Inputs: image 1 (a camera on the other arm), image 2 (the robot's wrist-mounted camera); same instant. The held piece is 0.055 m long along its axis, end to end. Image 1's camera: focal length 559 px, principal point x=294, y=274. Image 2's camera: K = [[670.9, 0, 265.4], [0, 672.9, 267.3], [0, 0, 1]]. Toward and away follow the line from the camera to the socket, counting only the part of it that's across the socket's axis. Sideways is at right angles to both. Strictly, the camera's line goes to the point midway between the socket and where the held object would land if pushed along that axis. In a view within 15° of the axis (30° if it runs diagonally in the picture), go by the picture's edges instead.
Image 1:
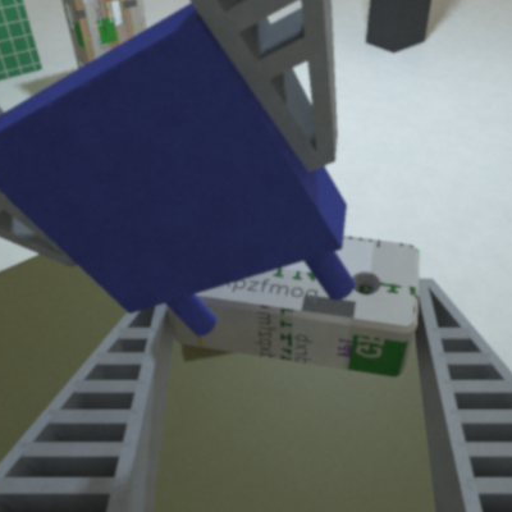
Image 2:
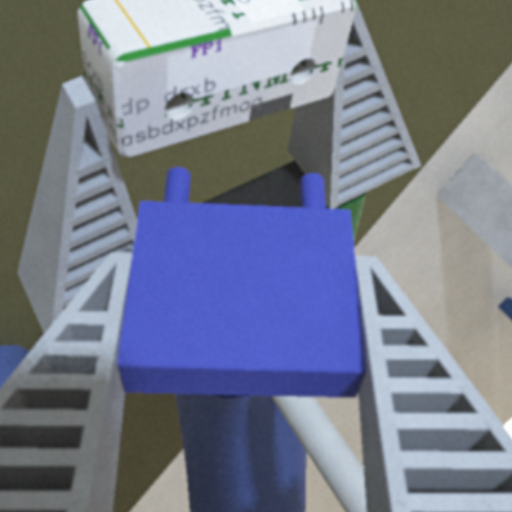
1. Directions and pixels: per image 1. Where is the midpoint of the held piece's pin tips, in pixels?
x=270, y=309

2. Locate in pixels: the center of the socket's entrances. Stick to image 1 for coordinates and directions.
x=297, y=273

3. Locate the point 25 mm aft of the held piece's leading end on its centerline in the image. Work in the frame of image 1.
x=198, y=221

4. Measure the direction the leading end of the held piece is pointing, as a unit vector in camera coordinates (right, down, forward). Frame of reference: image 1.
[0.48, 0.66, 0.58]

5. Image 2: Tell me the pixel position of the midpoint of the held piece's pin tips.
x=245, y=176

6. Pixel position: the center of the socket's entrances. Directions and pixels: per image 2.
x=243, y=88

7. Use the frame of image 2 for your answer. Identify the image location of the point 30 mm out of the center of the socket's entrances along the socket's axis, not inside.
x=314, y=178

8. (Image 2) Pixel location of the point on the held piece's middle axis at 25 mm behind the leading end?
x=244, y=259

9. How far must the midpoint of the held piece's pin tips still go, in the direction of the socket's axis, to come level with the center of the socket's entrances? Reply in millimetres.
9.3 mm

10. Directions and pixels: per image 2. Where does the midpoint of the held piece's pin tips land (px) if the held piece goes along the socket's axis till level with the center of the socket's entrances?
x=227, y=151

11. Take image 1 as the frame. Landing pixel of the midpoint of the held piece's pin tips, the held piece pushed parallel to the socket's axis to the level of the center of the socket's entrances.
x=271, y=336

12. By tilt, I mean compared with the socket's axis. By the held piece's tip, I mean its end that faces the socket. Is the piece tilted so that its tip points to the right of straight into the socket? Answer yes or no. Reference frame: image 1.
yes

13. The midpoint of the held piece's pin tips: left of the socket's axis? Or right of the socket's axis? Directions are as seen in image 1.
Left

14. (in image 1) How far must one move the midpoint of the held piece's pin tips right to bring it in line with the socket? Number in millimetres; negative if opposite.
5.9

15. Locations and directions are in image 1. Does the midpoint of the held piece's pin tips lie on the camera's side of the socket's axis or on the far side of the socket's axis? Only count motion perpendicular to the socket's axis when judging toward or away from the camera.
Camera's side

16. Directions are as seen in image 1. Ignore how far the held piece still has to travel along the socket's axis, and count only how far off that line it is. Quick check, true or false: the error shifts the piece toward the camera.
True

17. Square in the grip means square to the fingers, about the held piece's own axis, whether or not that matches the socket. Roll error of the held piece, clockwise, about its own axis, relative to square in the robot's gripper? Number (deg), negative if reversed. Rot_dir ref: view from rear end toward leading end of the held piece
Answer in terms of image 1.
2

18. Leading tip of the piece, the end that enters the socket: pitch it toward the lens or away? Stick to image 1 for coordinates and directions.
Away

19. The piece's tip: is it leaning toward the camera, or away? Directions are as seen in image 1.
toward

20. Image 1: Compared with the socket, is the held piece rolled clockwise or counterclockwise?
Counterclockwise

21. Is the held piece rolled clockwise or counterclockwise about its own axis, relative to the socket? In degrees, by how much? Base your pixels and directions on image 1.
3° counterclockwise
